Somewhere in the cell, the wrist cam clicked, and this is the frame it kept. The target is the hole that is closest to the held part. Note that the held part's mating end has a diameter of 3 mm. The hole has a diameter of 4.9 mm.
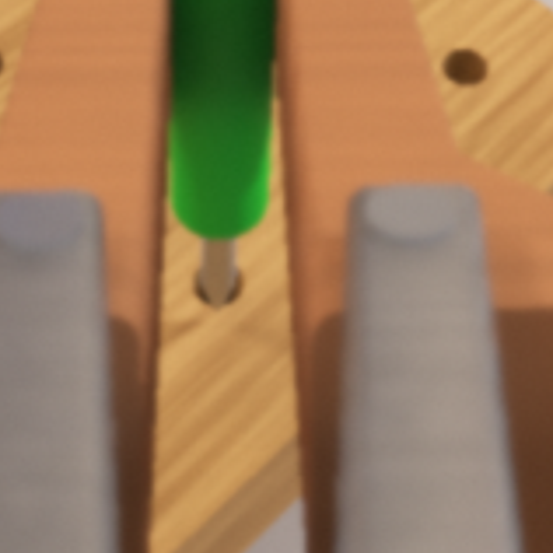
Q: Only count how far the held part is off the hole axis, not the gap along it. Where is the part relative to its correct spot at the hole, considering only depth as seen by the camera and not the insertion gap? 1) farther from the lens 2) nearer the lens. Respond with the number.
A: 2
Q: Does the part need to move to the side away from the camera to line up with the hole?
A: Yes
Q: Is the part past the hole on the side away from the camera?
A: No
